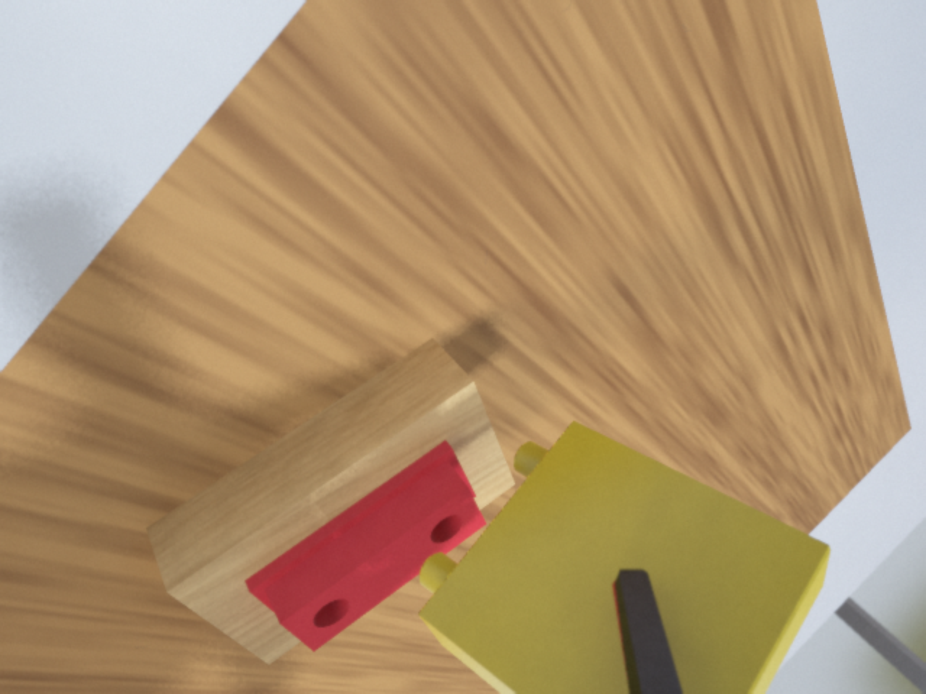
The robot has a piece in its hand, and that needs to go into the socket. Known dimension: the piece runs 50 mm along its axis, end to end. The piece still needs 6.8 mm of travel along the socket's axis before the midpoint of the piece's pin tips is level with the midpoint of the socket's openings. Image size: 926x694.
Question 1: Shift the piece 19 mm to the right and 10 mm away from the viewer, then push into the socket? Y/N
No. That move goes the wrong way. Swing the piece's rear end 17° to the left, pivoting on its tip. Move the piece 19 mm to the left and 10 mm away from the viewer. Then push it straight in.
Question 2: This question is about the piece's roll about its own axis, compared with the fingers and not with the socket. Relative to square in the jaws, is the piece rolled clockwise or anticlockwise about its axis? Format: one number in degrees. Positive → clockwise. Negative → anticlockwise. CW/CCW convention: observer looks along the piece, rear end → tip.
-12
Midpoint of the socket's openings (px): (390, 570)
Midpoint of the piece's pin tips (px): (478, 508)
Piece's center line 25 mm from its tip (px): (600, 586)
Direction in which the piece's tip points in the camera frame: [-0.73, -0.34, 0.59]
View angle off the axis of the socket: 59°
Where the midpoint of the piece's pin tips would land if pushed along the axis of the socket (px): (457, 482)
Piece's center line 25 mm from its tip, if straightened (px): (567, 623)
